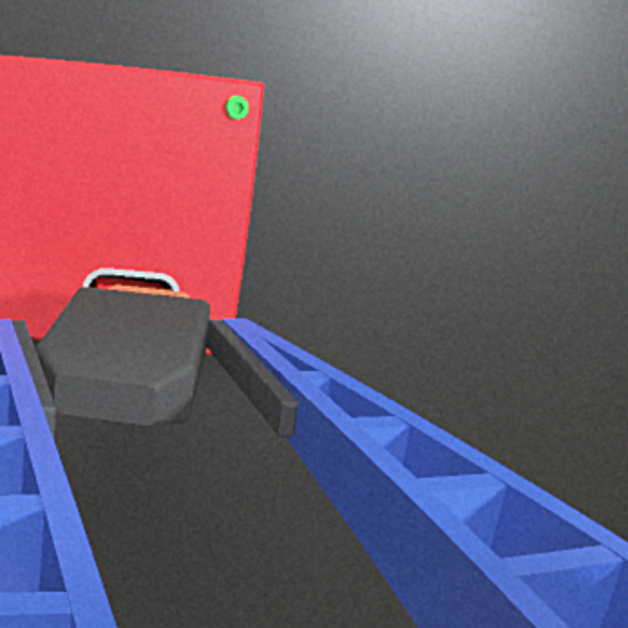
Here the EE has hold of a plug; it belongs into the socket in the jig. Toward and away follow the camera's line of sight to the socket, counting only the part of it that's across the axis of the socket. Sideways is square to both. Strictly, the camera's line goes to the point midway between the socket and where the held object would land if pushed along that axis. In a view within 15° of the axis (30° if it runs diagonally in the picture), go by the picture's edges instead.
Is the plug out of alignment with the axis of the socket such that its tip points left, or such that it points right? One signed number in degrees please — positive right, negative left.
16
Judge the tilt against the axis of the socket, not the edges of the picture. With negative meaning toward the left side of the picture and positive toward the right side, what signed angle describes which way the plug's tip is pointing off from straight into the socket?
+16°
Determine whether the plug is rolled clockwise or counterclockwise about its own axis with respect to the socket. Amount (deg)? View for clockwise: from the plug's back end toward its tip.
Counterclockwise, 4°
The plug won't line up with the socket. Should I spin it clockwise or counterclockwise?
Spin it 4° clockwise.
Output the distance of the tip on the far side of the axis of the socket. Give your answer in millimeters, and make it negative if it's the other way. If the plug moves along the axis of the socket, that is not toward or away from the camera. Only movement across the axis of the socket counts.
-2.7
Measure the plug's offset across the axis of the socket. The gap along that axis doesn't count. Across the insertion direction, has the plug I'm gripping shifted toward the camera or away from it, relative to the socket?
It has shifted toward the camera.
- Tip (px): [148, 305]
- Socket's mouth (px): [131, 293]
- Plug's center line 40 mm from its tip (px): [108, 390]
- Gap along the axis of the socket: 21.5 mm
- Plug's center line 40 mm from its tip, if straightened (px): [191, 377]
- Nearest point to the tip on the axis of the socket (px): [147, 322]
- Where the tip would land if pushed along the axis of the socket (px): [131, 278]
